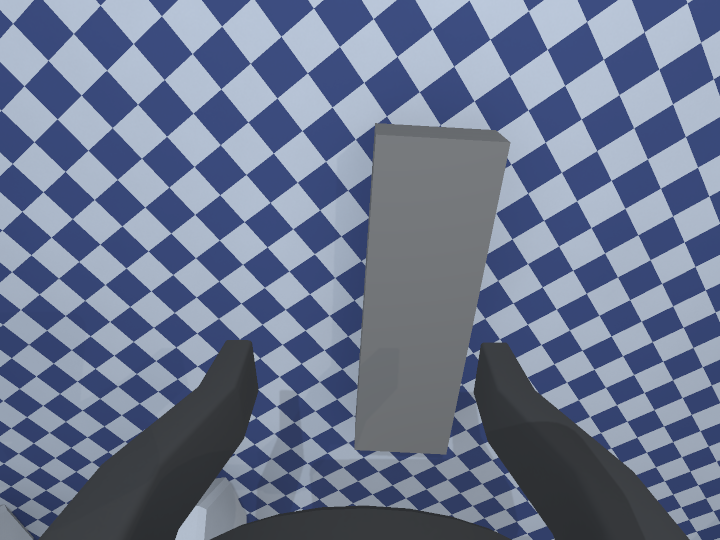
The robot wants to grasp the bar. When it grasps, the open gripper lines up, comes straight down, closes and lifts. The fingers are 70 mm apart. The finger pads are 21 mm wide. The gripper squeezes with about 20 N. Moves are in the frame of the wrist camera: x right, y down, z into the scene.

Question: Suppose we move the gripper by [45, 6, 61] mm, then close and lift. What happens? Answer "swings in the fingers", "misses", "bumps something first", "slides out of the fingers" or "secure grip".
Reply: bumps something first
